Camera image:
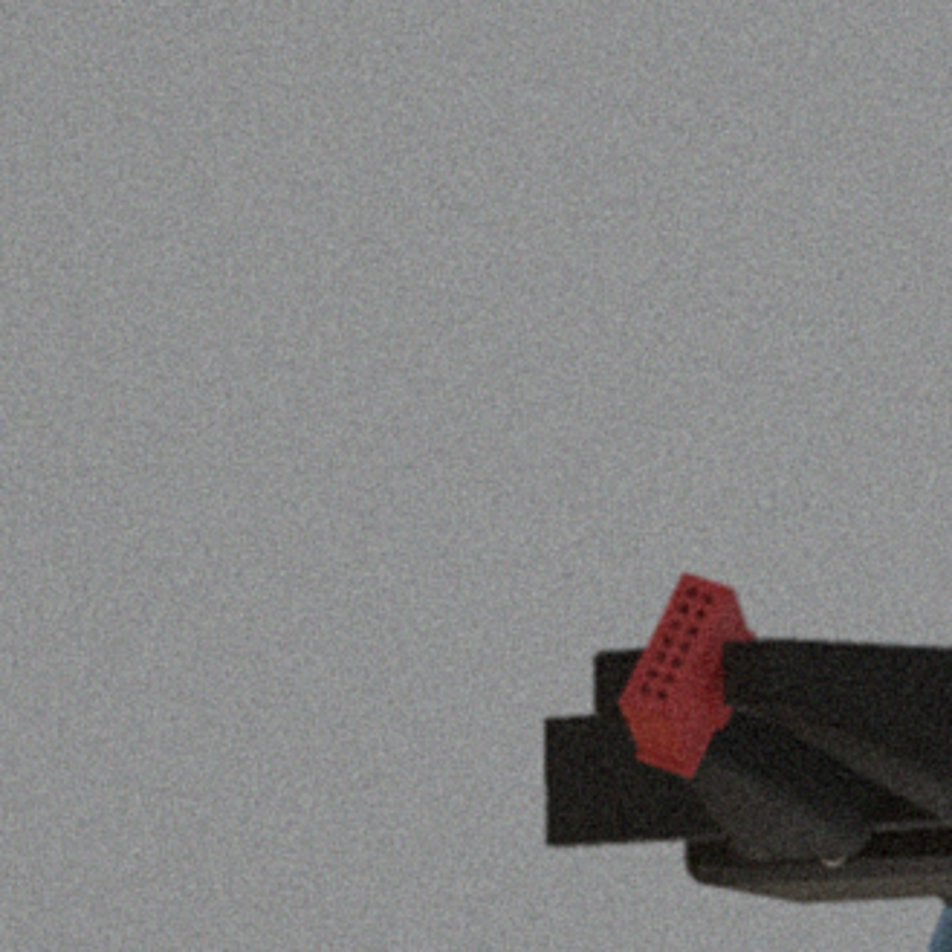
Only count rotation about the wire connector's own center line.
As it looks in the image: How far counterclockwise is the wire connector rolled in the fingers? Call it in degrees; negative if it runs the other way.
-19

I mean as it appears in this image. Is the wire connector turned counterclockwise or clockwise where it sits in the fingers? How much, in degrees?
19 degrees clockwise
